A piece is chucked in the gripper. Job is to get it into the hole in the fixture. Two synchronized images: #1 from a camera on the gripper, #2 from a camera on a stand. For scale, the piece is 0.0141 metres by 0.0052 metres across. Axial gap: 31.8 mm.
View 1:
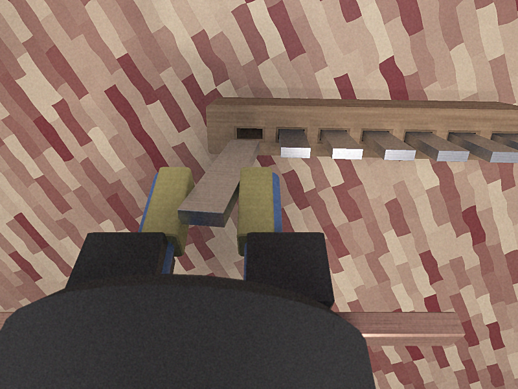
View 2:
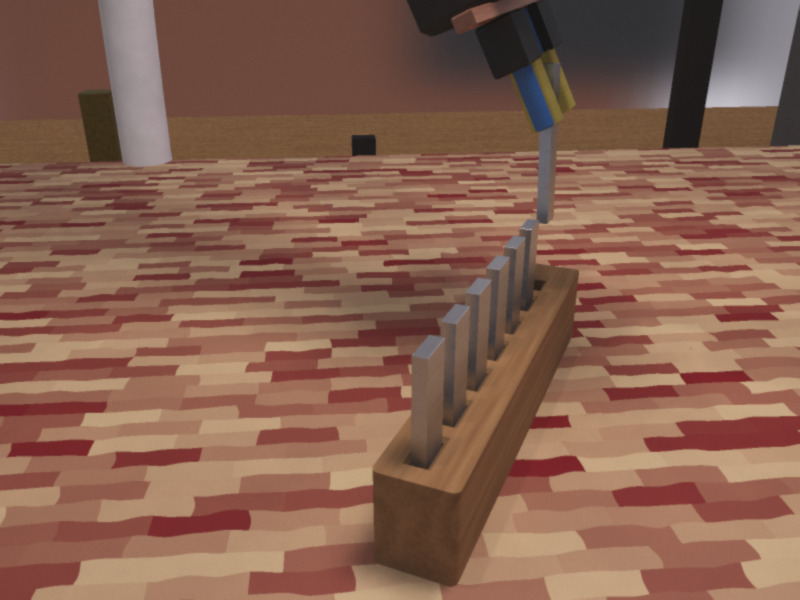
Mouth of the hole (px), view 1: (249, 134)
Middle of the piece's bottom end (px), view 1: (245, 145)
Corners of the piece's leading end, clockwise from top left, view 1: (231, 139), (259, 140), (259, 150), (231, 149)
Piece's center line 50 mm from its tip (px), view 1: (218, 189)
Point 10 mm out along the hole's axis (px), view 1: (248, 138)
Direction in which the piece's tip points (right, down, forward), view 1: [0.15, -0.45, 0.88]
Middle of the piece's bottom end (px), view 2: (545, 220)
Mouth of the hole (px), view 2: (536, 282)
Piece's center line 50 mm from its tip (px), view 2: (549, 110)
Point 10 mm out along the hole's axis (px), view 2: (537, 263)
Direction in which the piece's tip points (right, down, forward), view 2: [0.02, 0.95, 0.30]
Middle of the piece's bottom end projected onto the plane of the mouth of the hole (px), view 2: (539, 283)
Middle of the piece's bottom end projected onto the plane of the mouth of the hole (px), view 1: (249, 131)
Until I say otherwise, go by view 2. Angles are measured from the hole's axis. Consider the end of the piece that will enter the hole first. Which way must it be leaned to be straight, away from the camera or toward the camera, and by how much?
Away from the camera, 7°
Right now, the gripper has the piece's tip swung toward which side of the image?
Right
